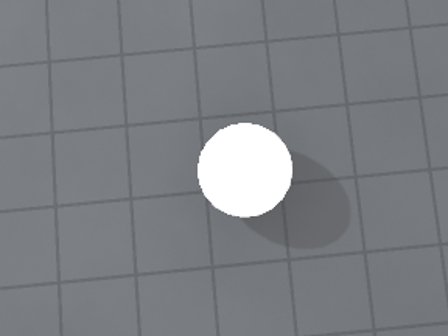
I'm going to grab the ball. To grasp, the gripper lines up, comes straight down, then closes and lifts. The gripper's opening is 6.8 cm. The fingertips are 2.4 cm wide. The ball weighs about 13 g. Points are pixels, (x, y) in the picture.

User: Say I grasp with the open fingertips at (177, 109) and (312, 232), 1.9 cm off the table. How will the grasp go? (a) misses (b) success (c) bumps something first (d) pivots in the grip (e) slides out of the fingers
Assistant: b
